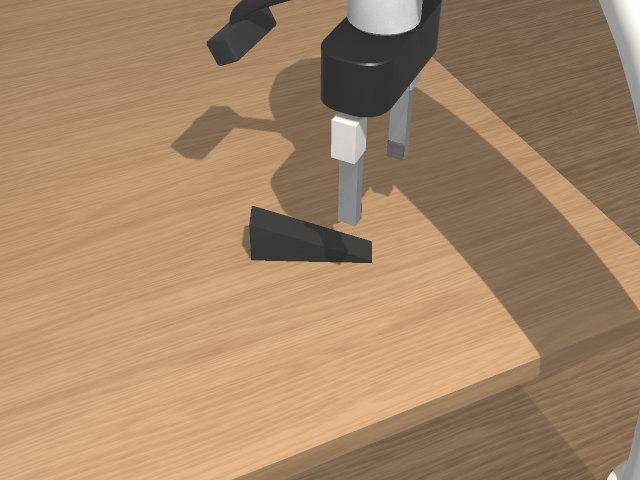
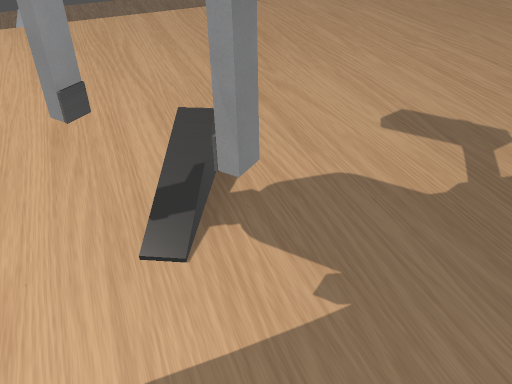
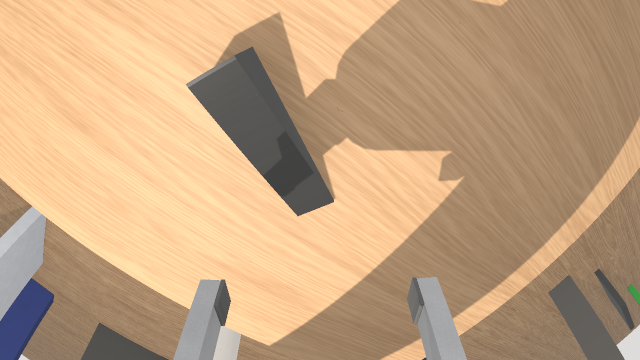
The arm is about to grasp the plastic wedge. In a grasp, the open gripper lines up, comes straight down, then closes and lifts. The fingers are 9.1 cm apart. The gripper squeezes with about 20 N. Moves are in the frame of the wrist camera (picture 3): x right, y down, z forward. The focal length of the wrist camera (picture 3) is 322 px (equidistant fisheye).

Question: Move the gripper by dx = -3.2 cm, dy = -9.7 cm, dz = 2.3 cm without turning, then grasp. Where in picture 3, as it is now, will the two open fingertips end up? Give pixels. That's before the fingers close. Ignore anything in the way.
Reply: (185, 108) and (343, 102)

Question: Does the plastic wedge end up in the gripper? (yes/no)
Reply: yes

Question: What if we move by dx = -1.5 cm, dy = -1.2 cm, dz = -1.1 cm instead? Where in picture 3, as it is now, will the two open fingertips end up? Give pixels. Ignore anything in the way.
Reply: (190, 272) and (385, 274)

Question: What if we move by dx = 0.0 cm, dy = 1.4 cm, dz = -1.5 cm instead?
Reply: (221, 327) and (414, 325)

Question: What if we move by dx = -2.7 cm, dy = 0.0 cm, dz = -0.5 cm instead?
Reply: (176, 289) and (358, 293)

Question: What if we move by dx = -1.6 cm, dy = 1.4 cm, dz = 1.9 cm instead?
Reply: (211, 300) and (370, 301)

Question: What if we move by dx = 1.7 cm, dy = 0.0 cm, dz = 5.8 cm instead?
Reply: (277, 262) and (411, 259)
